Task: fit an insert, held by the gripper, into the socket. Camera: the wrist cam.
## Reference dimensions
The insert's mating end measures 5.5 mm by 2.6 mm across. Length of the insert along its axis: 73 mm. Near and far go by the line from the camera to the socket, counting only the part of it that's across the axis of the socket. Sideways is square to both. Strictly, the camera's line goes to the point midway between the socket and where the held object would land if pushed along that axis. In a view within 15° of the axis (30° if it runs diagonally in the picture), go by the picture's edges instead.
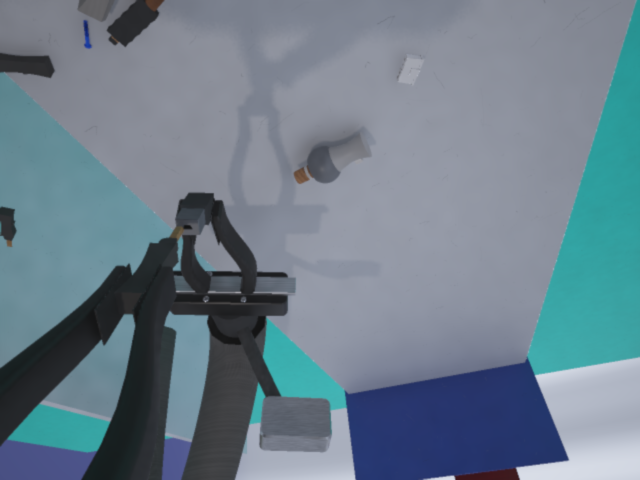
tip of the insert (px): (179, 228)
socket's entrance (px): (187, 227)
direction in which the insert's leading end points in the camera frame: [-0.04, -0.45, 0.89]
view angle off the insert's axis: 30 deg
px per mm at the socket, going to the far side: 1.5
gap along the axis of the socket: 1.3 mm
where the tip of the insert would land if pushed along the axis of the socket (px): (179, 227)
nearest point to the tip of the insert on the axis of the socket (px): (186, 228)
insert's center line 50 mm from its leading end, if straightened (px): (150, 274)
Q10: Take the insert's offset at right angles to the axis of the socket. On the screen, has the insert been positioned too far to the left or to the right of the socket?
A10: It has been positioned too far to the left.
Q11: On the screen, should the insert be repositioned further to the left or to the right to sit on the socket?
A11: It should be repositioned further to the right.
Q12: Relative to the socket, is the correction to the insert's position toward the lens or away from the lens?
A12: Toward the lens
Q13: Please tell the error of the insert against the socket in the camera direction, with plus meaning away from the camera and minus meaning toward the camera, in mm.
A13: +2.5 mm
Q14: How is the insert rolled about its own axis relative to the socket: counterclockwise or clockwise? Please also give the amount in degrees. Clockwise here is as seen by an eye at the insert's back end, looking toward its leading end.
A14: Unclear from this view: probably between 22 deg clockwise and 7 deg counterclockwise. A closer look or another angle would help.
